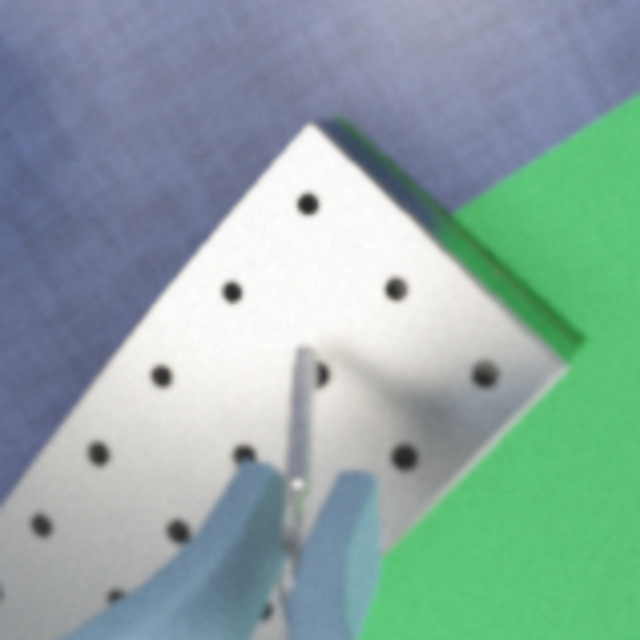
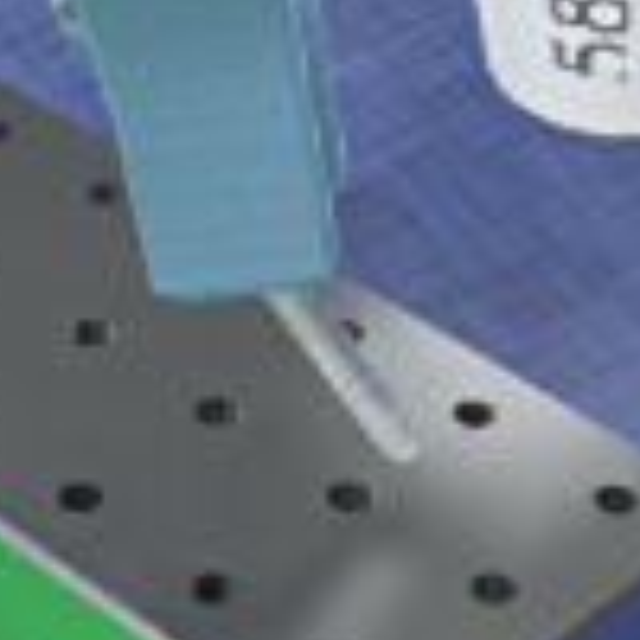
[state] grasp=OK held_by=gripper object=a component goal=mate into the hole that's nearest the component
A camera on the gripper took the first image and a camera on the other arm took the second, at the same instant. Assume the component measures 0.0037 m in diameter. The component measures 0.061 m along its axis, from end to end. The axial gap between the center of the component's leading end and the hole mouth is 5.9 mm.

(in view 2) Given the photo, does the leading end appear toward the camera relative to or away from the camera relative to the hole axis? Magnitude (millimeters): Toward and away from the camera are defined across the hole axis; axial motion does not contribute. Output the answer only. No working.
0 mm
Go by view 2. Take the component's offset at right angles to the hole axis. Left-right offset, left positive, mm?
-5 mm
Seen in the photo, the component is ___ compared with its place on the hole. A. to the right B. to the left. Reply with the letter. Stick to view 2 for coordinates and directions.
A
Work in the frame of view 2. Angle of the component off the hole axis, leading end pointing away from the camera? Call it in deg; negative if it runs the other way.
13
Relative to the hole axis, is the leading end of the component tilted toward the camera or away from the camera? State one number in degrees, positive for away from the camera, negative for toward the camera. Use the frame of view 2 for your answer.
13
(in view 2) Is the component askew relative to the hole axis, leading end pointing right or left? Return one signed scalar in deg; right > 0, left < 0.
28
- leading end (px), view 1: (304,350)
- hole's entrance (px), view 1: (317,375)
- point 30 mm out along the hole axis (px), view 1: (256,428)
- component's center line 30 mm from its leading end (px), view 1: (296,509)
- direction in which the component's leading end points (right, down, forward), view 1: [-0.16, -0.61, 0.78]
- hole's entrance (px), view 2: (349,496)
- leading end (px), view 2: (406,447)
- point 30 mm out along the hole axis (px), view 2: (367,228)
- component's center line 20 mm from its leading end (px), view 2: (307,315)
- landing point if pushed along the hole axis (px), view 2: (402,496)
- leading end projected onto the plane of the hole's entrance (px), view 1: (315,342)
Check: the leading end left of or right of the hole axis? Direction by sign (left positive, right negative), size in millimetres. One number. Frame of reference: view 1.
0
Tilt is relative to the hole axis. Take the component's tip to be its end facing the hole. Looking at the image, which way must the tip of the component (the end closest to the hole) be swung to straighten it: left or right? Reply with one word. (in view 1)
right
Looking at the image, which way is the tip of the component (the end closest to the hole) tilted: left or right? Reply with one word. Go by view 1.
left
